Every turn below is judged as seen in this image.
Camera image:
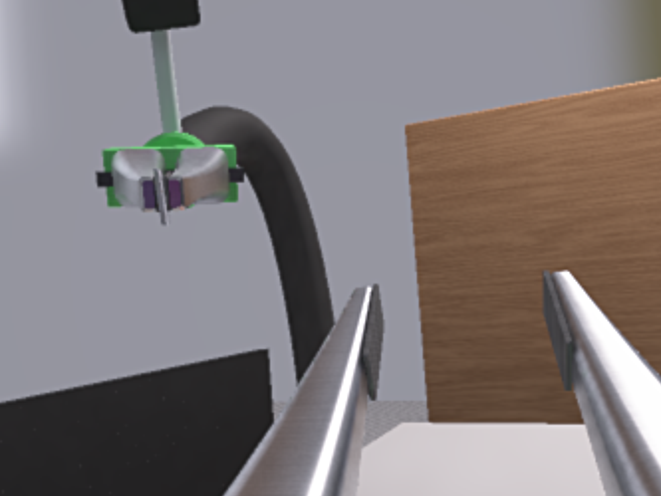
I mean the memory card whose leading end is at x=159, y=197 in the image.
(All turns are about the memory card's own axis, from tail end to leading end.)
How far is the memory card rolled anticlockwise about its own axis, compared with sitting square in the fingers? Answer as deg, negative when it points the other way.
4
